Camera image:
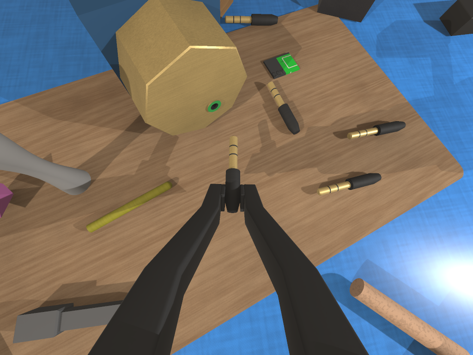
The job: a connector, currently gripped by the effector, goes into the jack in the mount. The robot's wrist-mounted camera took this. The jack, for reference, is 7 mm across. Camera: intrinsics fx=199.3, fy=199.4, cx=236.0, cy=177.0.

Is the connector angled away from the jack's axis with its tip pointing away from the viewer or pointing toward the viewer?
away
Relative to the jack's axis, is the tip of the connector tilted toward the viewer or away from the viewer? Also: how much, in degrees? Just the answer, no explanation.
20° away
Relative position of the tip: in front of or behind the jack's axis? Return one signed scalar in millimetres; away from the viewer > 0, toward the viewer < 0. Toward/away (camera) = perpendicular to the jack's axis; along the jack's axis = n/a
0
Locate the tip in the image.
(233, 137)
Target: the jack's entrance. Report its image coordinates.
(214, 106)
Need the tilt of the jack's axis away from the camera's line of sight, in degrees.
58
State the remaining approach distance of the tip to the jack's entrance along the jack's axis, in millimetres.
31 mm
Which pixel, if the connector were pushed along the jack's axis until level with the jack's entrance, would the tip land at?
(213, 107)
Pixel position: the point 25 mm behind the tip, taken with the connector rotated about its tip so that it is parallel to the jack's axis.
(250, 163)
